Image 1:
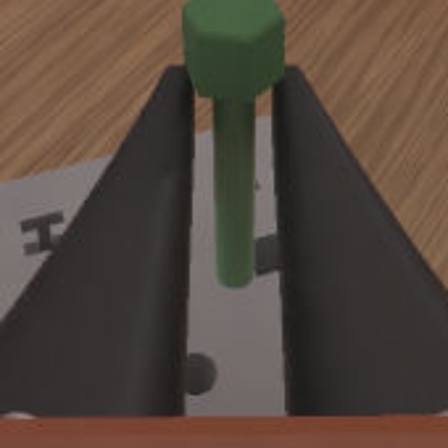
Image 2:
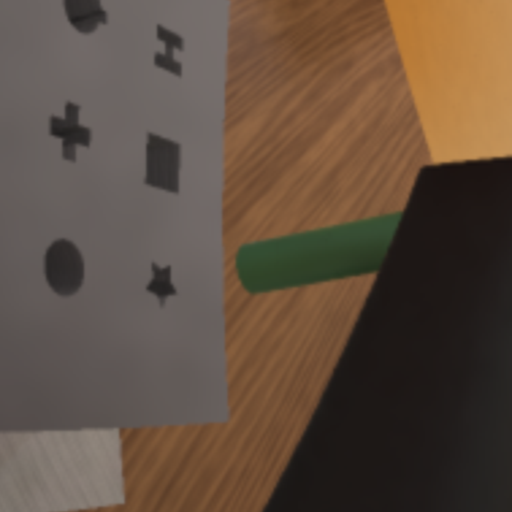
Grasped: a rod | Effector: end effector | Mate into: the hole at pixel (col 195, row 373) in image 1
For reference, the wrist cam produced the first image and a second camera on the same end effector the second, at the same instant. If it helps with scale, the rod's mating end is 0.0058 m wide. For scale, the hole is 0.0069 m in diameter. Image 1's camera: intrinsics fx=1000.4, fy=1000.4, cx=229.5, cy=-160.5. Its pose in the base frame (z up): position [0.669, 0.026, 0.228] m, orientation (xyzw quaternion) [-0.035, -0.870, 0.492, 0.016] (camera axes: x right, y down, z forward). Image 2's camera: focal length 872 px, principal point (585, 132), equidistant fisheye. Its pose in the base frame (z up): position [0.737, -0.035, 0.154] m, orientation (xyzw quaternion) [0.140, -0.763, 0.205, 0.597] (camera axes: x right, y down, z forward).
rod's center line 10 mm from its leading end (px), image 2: (327, 254)
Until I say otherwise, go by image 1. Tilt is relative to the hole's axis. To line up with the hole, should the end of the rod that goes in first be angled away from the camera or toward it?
away
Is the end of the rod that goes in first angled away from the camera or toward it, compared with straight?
toward
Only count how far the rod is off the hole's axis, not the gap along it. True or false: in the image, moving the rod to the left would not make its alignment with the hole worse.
True
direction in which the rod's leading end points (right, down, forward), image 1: [0.01, 0.90, 0.44]
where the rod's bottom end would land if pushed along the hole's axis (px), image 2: (99, 282)
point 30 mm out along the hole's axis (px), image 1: (190, 251)
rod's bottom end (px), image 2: (250, 269)
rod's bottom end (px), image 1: (235, 272)
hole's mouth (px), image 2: (64, 267)
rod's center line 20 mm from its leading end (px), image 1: (234, 169)
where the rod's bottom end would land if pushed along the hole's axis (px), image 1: (235, 367)
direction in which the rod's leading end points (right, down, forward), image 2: [-0.96, 0.22, 0.16]
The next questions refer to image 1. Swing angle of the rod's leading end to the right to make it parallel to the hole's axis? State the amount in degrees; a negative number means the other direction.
0
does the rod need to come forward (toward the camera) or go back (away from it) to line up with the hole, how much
forward, 0.7 mm
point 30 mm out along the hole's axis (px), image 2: (263, 247)
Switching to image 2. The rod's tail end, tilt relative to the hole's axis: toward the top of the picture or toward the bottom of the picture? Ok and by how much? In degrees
4° up
